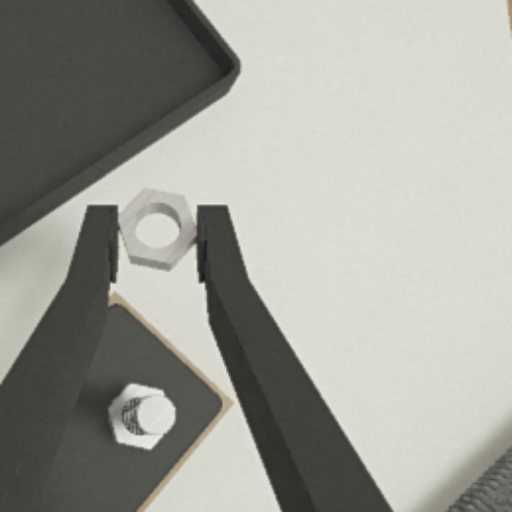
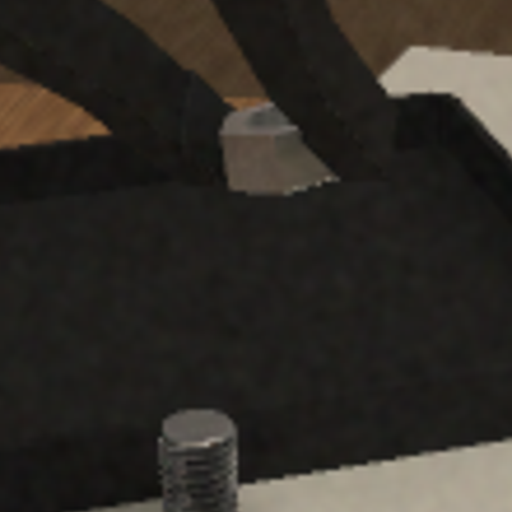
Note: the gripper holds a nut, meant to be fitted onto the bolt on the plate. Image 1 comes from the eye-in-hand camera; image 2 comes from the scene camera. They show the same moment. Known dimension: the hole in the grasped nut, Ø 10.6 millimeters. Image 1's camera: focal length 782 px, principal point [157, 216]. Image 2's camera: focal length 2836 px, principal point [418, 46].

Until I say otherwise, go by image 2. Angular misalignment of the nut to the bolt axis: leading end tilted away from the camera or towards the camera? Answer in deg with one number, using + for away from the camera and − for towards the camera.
-6
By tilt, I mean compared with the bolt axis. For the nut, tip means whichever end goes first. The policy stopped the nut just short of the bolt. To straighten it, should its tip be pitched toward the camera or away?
Its tip should be pitched away from the camera.
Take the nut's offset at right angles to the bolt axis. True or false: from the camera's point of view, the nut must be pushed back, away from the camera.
False
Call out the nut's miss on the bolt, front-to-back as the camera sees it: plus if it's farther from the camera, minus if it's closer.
+37.8 mm
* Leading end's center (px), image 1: [157, 235]
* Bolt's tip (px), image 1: [156, 414]
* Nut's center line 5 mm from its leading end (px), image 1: [157, 229]
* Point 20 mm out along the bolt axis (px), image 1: [170, 413]
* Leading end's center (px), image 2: [289, 173]
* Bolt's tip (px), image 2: [196, 425]
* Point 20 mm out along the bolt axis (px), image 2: [189, 285]
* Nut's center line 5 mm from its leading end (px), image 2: [283, 140]
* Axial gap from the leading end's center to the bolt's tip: 18.8 mm
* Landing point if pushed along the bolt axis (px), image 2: [294, 295]
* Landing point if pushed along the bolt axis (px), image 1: [145, 252]
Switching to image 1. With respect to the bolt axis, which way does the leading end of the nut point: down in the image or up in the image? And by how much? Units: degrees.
2° down
